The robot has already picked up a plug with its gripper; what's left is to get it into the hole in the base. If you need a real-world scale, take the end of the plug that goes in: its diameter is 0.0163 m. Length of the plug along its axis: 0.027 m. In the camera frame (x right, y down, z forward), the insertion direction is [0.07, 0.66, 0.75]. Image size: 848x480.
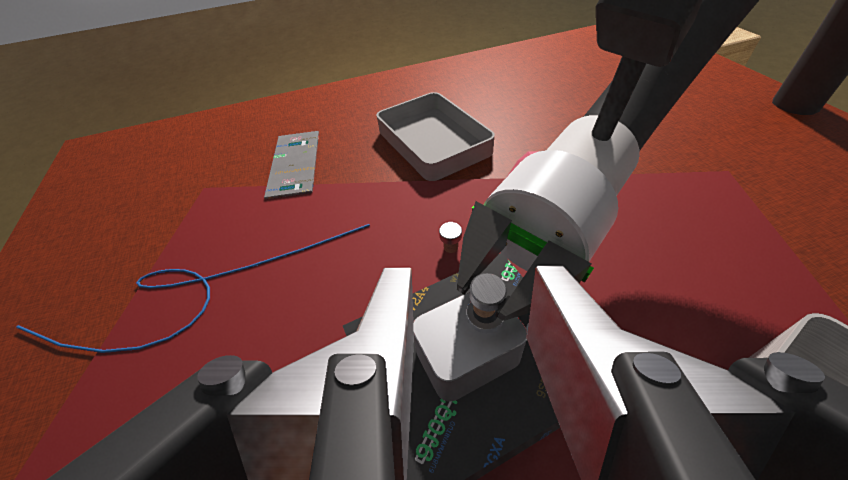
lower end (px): (484, 307)
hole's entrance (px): (485, 312)
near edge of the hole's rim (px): (484, 323)
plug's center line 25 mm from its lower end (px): (488, 289)
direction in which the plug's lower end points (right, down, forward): [0.03, 0.58, 0.81]
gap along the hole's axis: 4.5 mm
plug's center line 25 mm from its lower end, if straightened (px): (486, 286)
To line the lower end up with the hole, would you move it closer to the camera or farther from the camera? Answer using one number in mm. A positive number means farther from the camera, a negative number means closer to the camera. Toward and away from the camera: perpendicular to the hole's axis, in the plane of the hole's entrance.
-1.1
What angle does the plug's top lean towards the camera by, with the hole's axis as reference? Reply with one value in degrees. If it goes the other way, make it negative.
5.3
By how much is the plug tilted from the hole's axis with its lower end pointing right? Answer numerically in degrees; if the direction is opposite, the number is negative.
-3.1
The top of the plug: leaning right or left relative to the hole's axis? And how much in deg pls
right, 3.1°
